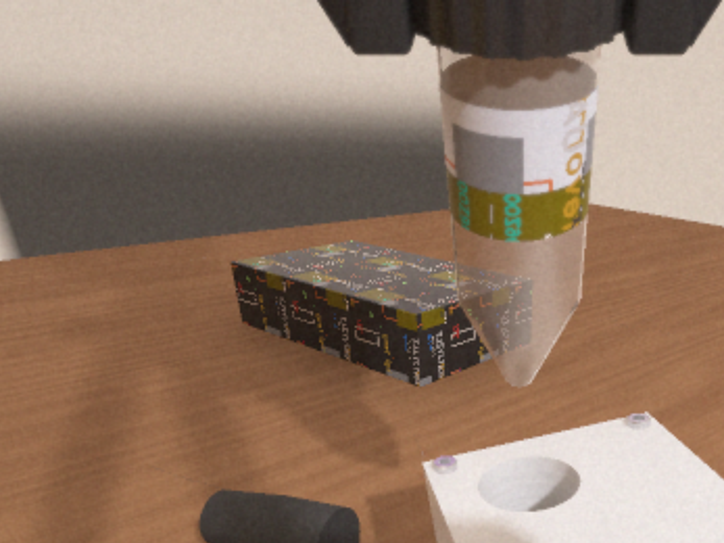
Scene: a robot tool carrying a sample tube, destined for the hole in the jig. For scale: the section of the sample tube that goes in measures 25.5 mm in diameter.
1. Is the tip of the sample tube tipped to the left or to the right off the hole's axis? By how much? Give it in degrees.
left, 4 deg

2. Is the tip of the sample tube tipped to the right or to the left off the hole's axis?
left

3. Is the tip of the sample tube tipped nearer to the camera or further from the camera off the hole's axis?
further

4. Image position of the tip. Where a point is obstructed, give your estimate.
(519, 377)

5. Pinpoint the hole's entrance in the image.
(529, 482)

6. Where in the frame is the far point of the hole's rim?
(526, 456)

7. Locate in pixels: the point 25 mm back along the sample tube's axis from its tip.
(519, 283)

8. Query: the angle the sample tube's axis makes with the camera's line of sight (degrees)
49 deg

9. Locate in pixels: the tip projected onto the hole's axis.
(520, 377)

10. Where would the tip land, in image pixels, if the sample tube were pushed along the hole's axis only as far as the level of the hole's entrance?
(527, 482)
